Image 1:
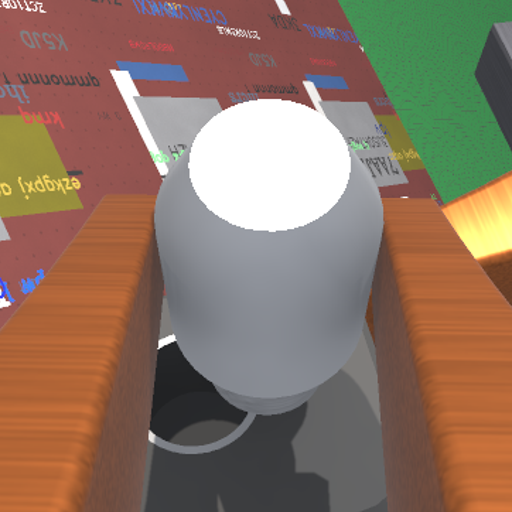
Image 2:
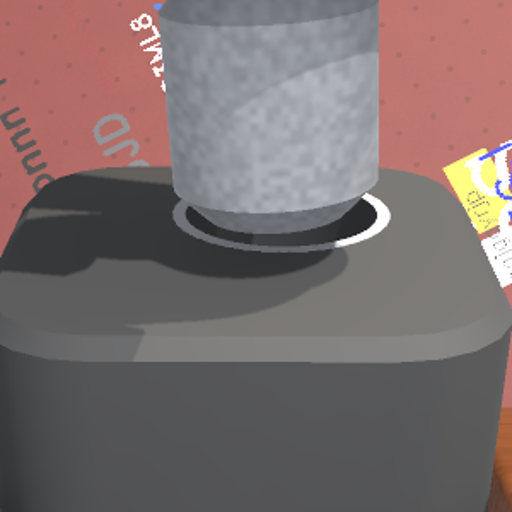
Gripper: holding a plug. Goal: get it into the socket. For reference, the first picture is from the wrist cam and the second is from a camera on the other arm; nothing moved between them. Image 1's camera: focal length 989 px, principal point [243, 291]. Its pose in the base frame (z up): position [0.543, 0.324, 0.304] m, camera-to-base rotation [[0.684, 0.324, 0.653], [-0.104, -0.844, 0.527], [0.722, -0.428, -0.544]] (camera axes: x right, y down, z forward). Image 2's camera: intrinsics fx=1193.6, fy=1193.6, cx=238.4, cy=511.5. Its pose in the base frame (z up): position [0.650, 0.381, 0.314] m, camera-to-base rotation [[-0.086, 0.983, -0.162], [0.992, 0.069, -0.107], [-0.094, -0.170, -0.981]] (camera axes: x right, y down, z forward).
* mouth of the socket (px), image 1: [193, 390]
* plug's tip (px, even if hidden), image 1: [266, 366]
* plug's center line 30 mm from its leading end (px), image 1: [268, 219]
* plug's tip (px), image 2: [276, 209]
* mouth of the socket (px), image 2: [281, 212]
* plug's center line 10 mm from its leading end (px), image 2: [269, 42]
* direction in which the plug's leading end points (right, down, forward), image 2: [0.06, 0.84, 0.53]
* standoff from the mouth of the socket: 3 mm
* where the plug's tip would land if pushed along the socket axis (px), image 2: [276, 255]
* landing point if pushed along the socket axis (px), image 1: [266, 379]
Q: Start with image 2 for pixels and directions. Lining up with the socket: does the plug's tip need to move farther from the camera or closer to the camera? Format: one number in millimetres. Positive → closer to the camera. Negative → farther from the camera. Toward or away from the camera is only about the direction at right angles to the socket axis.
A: -8
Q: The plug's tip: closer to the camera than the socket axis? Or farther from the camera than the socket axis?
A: closer
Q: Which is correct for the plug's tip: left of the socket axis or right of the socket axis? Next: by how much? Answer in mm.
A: 0 mm
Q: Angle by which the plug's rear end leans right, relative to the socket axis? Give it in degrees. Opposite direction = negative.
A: -3.4
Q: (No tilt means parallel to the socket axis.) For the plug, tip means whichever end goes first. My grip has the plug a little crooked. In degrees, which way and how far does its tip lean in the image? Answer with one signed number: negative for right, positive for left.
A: -3.4°
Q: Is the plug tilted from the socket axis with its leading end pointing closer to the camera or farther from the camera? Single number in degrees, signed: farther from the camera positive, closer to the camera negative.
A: -0.6
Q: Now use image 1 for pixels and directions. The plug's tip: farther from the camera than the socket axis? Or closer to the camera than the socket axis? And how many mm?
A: farther, 1 mm
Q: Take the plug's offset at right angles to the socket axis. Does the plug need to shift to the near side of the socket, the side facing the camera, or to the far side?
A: near
